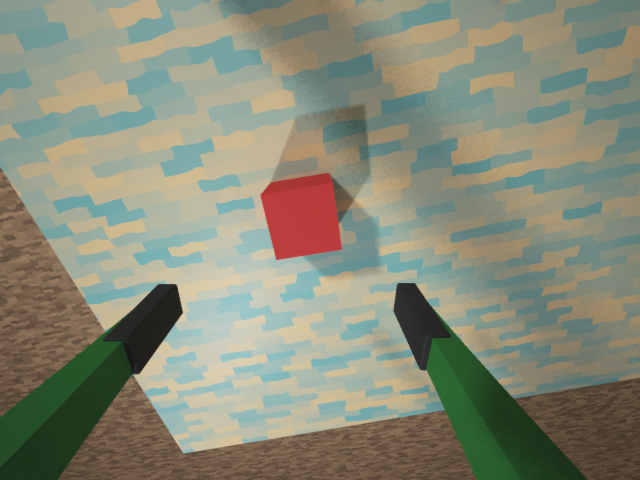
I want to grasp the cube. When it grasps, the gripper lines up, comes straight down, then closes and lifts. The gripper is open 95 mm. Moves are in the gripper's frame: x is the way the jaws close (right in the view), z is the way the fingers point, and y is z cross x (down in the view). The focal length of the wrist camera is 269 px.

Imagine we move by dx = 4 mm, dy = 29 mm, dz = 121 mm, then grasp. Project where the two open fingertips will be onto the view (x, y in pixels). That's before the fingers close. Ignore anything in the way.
(251, 249) and (357, 249)

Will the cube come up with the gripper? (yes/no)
no
